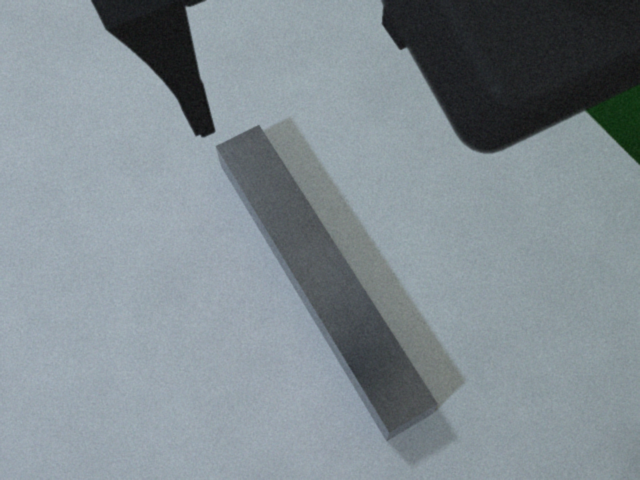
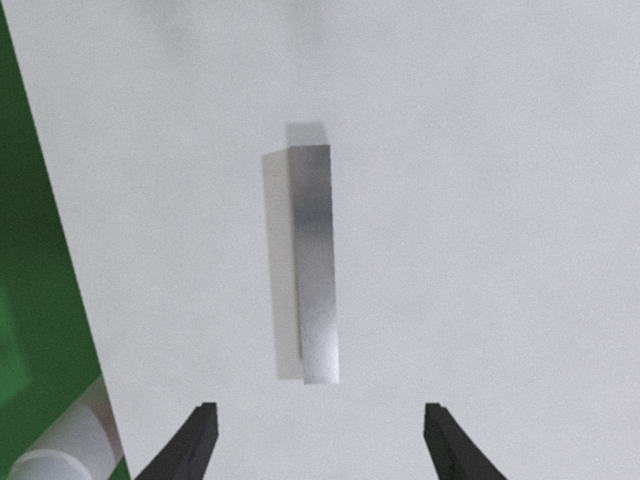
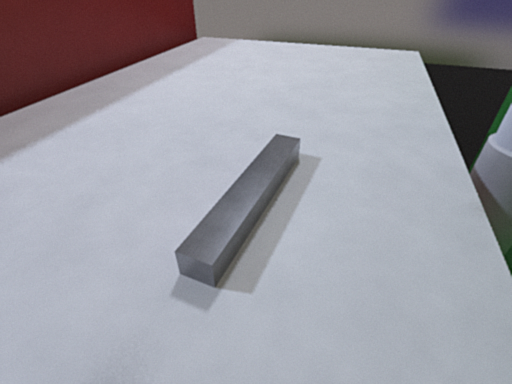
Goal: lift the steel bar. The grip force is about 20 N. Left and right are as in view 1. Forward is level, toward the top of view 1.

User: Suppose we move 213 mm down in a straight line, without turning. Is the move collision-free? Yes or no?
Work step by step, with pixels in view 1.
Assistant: Path of the gripper's tip: [301, 76] to [314, 274]
Height above the table: 235 mm to 23 mm
Nothing is in the way.
Answer: Yes
